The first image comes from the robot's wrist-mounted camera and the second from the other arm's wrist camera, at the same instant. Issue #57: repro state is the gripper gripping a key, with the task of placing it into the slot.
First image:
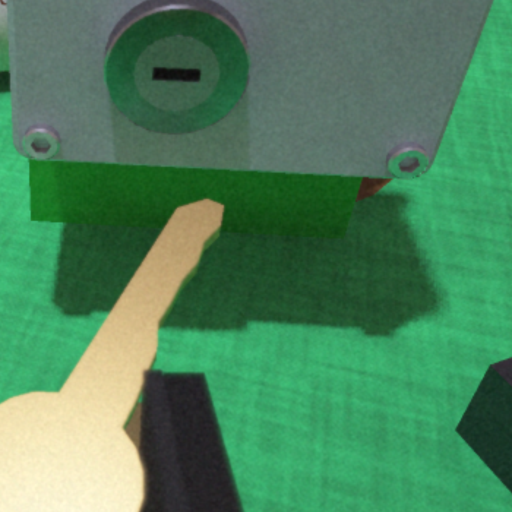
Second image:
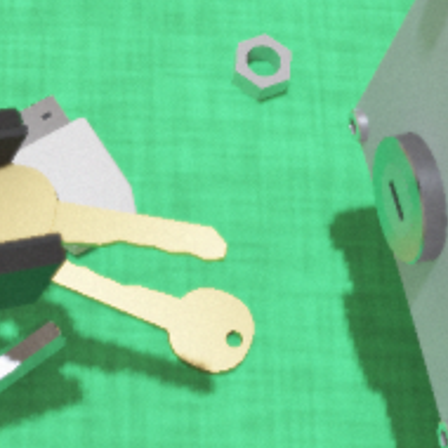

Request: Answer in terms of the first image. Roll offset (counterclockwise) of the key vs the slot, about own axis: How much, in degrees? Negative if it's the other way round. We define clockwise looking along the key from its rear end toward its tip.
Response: 0
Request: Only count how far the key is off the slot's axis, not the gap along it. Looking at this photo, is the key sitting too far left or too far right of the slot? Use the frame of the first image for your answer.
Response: It's sitting too far right.
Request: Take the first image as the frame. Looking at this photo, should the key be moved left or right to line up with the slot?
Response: It should be moved left.
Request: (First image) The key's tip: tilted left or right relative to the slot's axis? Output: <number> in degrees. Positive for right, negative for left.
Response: 28
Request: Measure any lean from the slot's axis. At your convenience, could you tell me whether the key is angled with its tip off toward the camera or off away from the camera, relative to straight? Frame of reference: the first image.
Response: Toward
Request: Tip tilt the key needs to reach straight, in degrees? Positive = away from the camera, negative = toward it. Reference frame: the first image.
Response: +9°
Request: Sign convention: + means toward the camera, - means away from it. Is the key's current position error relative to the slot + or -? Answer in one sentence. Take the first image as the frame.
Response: The error is -.
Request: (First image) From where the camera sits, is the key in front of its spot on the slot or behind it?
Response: behind
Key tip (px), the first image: (214, 207)
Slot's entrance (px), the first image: (176, 74)
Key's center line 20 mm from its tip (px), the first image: (139, 332)
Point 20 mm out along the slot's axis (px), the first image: (181, 145)
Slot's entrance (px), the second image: (396, 200)
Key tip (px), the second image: (225, 253)
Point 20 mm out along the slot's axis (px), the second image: (291, 219)
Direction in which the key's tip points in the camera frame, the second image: [0.95, 0.20, -0.25]
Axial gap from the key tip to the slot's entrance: 33 mm
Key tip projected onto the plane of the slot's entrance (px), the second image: (402, 220)
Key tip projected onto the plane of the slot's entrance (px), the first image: (199, 76)
